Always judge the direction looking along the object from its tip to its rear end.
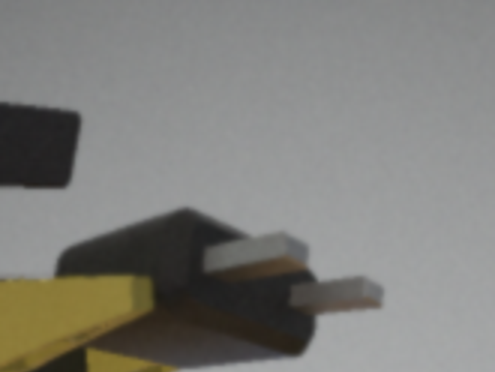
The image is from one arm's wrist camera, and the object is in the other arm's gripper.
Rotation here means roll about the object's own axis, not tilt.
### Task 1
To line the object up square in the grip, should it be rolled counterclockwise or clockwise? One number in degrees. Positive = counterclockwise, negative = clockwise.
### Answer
15
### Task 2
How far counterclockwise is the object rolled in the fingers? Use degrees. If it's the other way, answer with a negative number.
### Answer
-15
